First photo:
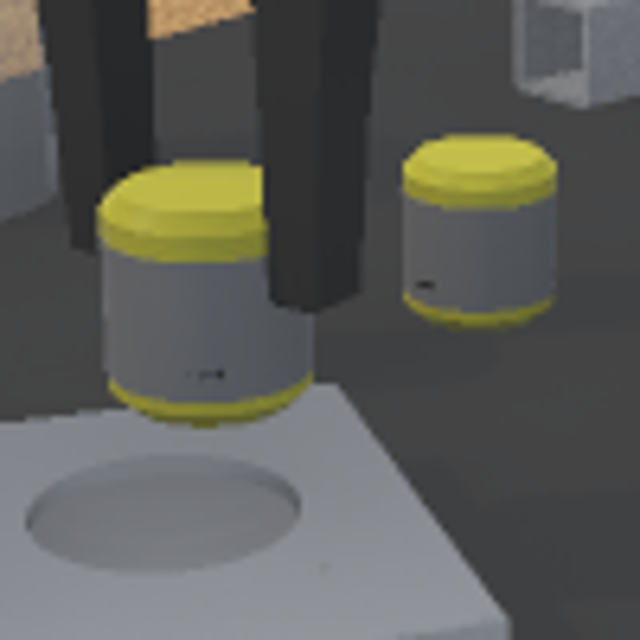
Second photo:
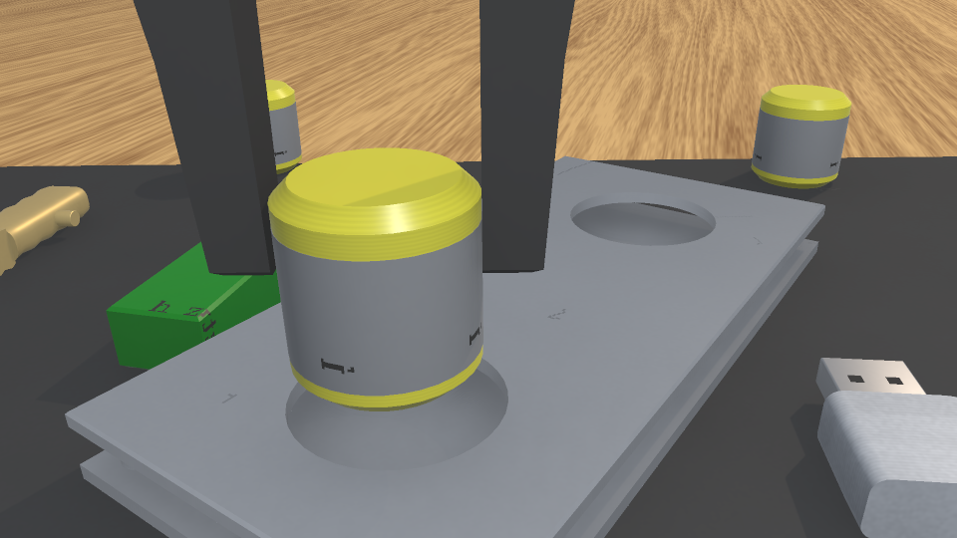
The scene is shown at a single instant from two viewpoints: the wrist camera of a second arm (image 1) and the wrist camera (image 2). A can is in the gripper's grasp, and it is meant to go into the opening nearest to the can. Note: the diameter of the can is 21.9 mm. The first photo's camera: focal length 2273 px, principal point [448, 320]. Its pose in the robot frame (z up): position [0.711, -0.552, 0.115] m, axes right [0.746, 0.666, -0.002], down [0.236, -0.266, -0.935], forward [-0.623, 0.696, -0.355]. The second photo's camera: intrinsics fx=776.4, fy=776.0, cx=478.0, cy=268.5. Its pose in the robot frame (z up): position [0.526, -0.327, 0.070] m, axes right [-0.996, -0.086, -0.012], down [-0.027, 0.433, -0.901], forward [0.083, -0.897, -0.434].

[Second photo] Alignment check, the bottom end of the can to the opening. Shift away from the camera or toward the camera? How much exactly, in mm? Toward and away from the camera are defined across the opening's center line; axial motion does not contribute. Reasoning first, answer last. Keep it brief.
The second photo: bottom at [388, 364], opening at [398, 397]
The first photo: bottom at [212, 394], opening at [164, 510]
Let g be the gap along the axis, d the offset away from the second photo's camera, and s the offset to the right in the second photo
s ≈ -0.8 mm
In the second photo it looks 3.8 mm out along the axis: 0.82 g + 0.57 d = 3.8
In the first photo it looks 12.0 mm out along the axis: 0.9 g - 0.34 d + 0.26 s = 12.0
Solving: g = 10.4 mm, d = -8.3 mm
=> 8.3 mm away

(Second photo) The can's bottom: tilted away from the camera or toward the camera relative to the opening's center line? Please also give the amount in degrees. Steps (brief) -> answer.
If it were straight, the can would be seen about 58° from end-on
It's seen about 57° from end-on
Its top leans 58 - 57 = 1° toward the camera, so its bottom points away from the camera
=> 1° away
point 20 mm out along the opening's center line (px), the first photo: [155, 333]
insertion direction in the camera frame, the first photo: [0.00, 0.93, 0.36]
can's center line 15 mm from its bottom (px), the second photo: [380, 247]
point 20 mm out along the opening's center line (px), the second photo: [388, 258]
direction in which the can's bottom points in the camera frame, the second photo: [0.01, 0.90, 0.44]
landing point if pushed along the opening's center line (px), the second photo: [394, 436]
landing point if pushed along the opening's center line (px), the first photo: [216, 483]

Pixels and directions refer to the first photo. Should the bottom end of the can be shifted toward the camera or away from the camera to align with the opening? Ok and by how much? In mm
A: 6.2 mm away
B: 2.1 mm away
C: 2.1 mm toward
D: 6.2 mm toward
D

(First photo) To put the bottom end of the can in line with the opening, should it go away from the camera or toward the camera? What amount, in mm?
6.2 mm toward
